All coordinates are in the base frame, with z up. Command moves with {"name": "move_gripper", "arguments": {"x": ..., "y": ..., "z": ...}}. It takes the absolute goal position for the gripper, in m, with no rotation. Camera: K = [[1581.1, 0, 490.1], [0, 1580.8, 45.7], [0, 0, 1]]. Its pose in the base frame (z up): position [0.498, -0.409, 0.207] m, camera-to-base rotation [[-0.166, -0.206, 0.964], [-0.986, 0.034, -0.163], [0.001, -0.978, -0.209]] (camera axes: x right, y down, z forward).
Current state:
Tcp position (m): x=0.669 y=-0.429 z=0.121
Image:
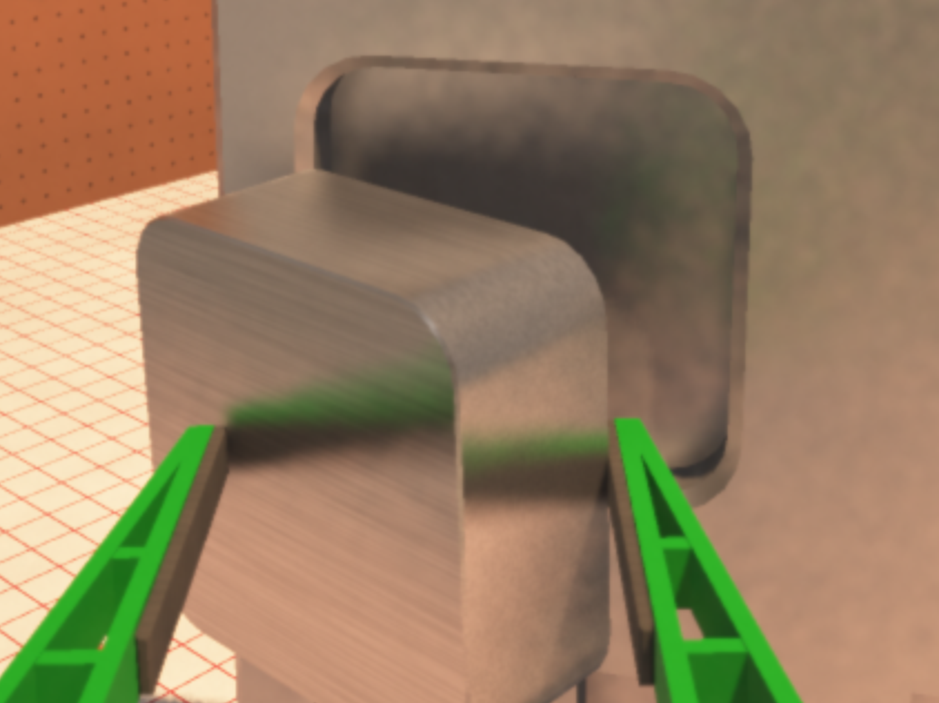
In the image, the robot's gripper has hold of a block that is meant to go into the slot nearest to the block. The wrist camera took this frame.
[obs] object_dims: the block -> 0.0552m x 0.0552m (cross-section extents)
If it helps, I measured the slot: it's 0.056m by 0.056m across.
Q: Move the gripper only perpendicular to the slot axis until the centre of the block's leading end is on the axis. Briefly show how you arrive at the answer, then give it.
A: Now at x=0.669 y=-0.429 z=0.121
Move by x=-0.003 y=-0.006 z=0.011
x: 0.669 - 0.003 = 0.666
y: -0.429 - 0.006 = -0.435
z: 0.121 + 0.011 = 0.132
=> {"name": "move_gripper", "arguments": {"x": 0.666, "y": -0.435, "z": 0.132}}
